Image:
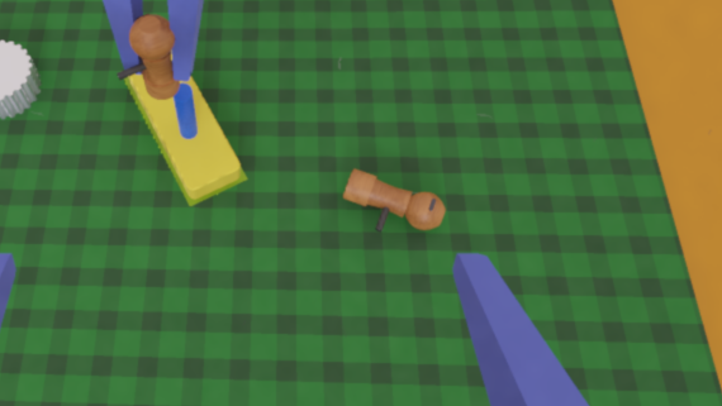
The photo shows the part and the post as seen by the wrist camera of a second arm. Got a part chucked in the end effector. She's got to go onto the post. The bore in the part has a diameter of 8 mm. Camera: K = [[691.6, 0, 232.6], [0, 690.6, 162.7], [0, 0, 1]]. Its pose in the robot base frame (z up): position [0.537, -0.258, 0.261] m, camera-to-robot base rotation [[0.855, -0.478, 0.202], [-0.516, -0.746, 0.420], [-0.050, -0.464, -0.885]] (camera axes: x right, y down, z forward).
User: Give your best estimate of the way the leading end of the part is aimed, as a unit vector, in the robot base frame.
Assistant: [0.01, 0.08, -1.00]

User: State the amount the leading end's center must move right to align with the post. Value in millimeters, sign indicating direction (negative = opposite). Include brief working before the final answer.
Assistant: Leading end at (162,85), post at (182,91)
Gap along the axis ≈ 2.2 mm
Pushed straight on, it lands at (163,88)
Its miss has a component of 17.9 px left
Scale that way ≈ 2.68 px/mm
Offset = 17.9 / 2.68 = 6.7 mm
=> 6.7

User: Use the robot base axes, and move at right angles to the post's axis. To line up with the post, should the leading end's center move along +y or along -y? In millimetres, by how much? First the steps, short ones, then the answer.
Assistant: Move right ≈ 6.7 mm, along [0.94, -0.34, -0.02]
Move farther from the camera ≈ -2.8 mm, along [0.34, 0.94, 0.07]
y: 6.7 × -0.34 + -2.8 × 0.94 = -4.9 mm
=> 4.9 mm -y

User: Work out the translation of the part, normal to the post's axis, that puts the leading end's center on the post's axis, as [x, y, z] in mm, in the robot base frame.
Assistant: [5.3, -4.9, -0.3]

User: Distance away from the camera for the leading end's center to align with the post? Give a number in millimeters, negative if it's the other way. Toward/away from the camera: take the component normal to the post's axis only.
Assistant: -2.8

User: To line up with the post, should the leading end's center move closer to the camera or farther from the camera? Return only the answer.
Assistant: Closer

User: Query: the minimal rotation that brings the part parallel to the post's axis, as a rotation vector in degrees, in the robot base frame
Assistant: [0, 0, 0]

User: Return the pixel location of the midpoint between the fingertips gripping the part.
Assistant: (159,73)

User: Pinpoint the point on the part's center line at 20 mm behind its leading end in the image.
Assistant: (156,56)

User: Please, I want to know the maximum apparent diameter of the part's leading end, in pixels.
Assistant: 34

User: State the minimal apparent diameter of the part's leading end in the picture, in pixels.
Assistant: 29

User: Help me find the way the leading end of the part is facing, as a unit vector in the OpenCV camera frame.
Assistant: [0.02, 0.40, 0.91]

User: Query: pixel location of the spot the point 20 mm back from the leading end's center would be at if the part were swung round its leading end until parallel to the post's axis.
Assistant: (156,56)
